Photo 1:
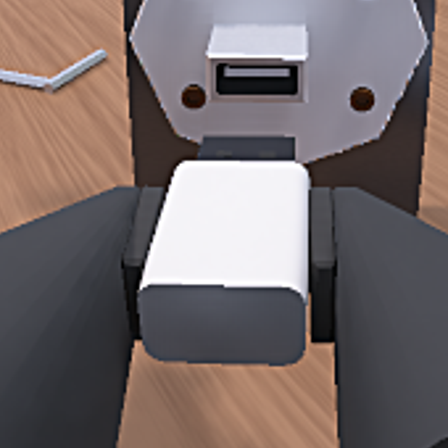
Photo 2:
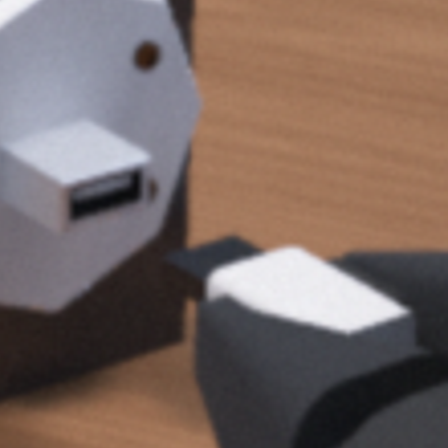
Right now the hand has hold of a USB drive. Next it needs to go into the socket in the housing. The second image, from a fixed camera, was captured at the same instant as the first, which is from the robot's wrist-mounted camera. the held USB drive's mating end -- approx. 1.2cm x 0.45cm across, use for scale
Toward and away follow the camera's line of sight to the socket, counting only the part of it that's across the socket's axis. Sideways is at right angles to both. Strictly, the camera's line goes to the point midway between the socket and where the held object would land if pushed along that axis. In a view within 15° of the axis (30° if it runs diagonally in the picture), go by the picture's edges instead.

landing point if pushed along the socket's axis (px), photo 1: [255, 87]
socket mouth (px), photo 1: [256, 79]
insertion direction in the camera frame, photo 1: [0.00, -0.38, 0.93]
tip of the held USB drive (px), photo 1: [249, 150]
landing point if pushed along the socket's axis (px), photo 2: [104, 204]
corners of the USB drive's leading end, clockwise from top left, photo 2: [162, 254], [234, 232], [234, 263], [162, 285]
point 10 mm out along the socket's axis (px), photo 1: [254, 106]

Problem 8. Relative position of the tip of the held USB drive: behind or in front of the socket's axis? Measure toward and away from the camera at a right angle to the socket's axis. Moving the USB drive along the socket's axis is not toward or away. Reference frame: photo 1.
behind

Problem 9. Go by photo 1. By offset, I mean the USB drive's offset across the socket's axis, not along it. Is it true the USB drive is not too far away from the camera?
No
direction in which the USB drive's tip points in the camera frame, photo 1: [0.03, -0.36, 0.93]
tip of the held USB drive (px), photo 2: [198, 259]
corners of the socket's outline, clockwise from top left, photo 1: [215, 63], [298, 64], [297, 95], [216, 94]
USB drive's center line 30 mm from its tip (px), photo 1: [228, 282]
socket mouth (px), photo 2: [106, 195]

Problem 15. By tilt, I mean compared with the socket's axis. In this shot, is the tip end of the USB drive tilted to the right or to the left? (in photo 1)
It's tilted to the right.
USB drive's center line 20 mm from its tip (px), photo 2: [288, 311]

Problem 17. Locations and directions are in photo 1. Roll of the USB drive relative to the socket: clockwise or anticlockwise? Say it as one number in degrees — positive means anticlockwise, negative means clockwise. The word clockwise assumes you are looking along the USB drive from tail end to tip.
+1
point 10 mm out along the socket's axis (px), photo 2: [150, 220]

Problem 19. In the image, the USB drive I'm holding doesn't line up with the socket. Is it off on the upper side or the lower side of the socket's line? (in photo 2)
lower

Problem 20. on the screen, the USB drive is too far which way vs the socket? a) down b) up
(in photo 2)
a

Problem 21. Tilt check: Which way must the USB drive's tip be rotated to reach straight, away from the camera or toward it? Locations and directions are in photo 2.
The tip must be rotated 2° toward the camera.

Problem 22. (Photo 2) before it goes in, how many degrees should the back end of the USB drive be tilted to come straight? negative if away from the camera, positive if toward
-2°
